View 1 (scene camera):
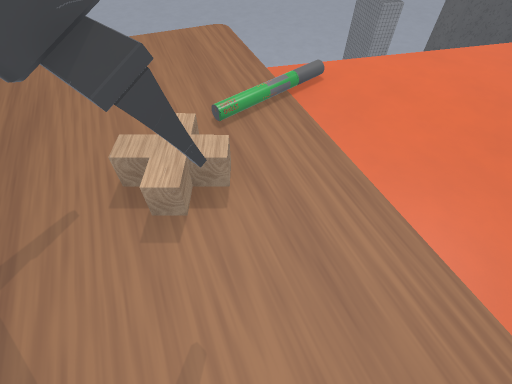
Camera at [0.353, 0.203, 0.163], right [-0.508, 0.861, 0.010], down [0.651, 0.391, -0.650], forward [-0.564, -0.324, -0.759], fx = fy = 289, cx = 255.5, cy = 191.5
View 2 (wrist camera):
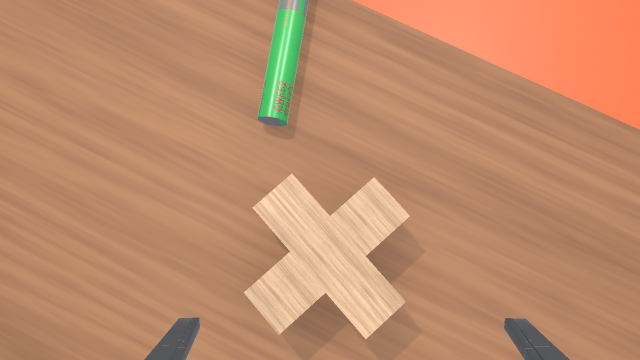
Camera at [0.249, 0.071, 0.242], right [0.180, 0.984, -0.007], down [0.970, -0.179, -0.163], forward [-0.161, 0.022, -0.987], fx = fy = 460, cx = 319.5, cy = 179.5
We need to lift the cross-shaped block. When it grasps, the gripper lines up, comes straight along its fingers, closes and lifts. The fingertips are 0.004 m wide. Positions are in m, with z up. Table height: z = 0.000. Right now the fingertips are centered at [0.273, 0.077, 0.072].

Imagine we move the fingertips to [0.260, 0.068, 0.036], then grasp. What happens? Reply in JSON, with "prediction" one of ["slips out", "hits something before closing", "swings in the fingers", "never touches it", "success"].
{"prediction": "never touches it"}
